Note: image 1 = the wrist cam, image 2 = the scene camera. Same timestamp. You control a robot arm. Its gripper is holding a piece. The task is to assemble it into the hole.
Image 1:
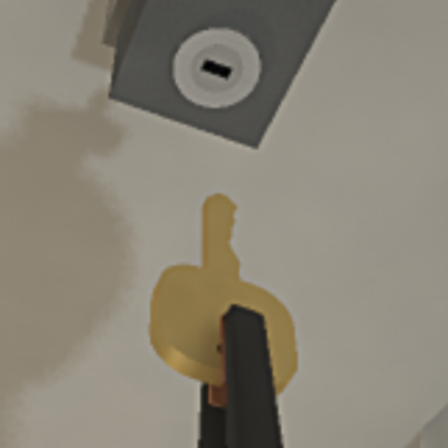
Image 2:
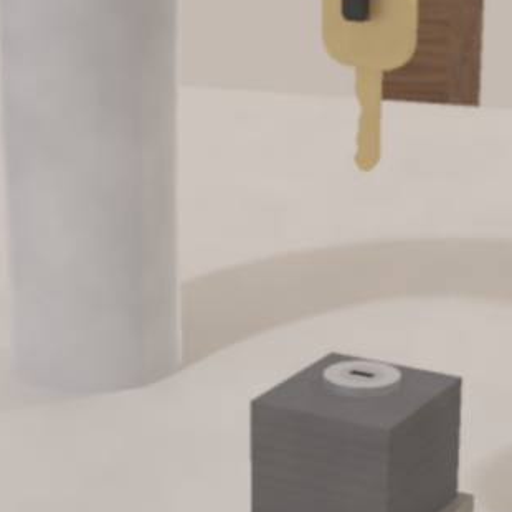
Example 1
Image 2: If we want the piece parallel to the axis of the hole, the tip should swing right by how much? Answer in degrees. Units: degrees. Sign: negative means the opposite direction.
0
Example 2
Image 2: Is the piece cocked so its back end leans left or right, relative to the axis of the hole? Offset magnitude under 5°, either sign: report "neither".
neither
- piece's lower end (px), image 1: (219,199)
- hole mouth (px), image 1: (216,69)
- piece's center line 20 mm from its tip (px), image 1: (221,259)
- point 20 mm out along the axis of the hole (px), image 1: (217,109)
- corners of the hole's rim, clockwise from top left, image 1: (205,58), (233,68), (227,79), (200,69)
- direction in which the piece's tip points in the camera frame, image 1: [0.09, -0.65, 0.76]
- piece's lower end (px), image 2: (366,170)
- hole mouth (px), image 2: (362,374)
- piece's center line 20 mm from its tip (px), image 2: (367,94)
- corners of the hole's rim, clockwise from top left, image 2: (347,373), (353,369), (376,374), (371,378)
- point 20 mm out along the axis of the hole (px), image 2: (363,304)
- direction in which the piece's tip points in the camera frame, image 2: [-0.03, 0.94, 0.35]
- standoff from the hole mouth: 56.8 mm
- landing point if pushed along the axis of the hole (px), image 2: (362,374)
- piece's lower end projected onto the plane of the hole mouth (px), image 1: (216,69)
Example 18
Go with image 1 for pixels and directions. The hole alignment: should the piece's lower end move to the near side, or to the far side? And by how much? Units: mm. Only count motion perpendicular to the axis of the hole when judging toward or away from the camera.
0.0 mm
